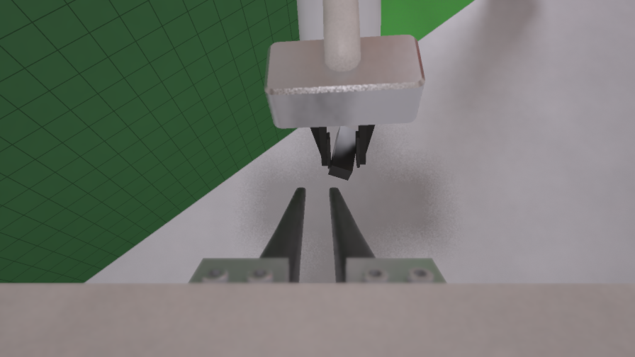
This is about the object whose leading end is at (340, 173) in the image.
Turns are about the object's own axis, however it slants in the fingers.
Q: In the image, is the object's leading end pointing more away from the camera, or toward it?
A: toward
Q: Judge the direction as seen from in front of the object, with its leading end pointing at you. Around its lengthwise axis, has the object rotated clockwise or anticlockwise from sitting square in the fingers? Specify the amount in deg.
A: clockwise, 18°
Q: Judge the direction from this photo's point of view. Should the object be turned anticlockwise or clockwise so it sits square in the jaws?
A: anticlockwise
